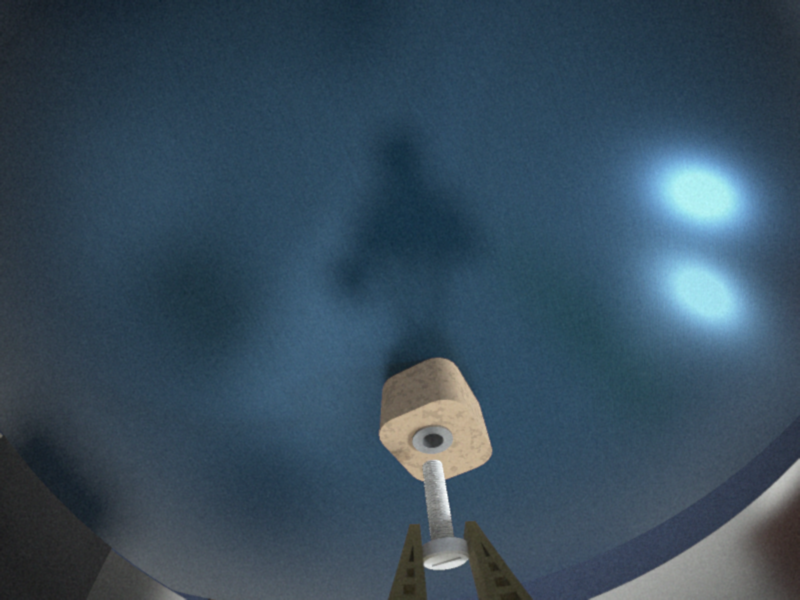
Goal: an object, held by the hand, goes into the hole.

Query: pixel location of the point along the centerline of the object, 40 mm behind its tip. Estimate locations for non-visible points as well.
[444, 555]

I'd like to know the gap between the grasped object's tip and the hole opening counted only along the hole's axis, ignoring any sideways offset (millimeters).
6.2 mm

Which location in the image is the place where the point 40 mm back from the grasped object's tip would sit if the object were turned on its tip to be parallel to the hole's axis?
[440, 555]

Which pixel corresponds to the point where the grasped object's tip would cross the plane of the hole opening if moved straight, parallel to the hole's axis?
[431, 454]

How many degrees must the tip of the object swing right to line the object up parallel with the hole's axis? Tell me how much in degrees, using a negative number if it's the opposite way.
+2

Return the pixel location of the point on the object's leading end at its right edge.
[441, 464]

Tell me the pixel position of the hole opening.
[432, 441]

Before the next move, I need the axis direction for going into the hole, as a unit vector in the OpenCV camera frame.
[0.00, -0.39, 0.92]

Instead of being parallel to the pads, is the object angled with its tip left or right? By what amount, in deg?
Left, 2°

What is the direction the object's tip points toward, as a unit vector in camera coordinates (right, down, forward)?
[-0.04, -0.39, 0.92]

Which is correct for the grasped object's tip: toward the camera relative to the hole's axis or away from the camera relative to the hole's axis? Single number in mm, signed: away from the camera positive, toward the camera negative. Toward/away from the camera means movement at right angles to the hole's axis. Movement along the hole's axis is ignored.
+7.9

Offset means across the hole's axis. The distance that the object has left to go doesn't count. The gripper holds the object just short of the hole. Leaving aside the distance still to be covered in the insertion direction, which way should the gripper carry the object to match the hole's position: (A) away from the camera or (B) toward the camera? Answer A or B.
B

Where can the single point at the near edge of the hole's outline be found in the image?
[432, 433]
